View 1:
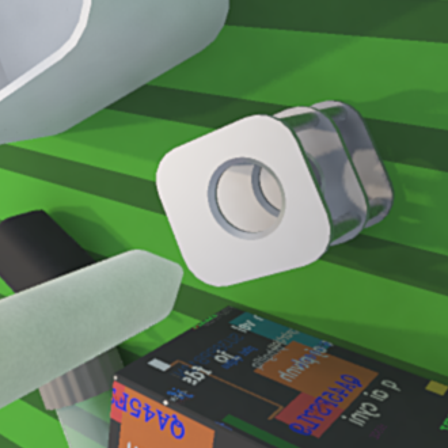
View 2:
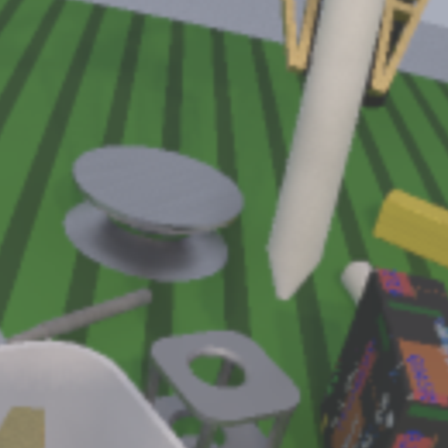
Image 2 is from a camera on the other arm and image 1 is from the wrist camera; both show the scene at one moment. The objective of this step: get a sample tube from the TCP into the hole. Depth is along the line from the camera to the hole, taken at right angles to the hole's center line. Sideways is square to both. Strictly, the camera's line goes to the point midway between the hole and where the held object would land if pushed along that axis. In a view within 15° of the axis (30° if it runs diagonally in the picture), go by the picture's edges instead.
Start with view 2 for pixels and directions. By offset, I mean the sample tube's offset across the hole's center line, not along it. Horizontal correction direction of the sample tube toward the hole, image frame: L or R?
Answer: L
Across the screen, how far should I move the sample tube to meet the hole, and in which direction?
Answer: 13.0 mm to the left
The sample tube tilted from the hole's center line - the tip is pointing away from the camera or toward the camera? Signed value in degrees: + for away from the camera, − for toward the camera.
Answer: -2
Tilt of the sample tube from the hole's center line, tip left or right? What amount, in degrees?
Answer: right, 3°
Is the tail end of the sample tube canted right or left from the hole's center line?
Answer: left
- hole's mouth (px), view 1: (245, 198)
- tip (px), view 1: (175, 271)
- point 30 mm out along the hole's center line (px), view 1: (188, 220)
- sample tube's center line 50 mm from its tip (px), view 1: (48, 329)
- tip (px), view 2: (282, 296)
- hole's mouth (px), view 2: (219, 367)
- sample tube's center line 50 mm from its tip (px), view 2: (319, 151)
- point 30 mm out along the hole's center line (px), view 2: (241, 292)
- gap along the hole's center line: 32.1 mm
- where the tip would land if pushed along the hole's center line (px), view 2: (257, 375)
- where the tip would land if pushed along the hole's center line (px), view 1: (236, 242)
